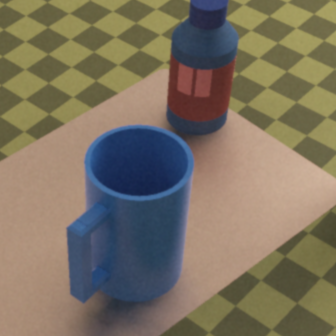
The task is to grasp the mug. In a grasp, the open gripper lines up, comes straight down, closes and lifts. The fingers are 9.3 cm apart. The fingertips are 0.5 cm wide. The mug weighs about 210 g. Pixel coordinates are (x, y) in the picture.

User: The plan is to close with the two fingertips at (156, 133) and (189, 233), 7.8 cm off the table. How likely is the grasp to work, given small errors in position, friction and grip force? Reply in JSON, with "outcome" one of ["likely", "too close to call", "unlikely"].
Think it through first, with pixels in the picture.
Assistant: Way in: clear.
The fingers overlap it by 2.3 cm from their tips.
They meet a corner or a slope.
That's too steep for friction to hold.
Answer: {"outcome": "unlikely"}
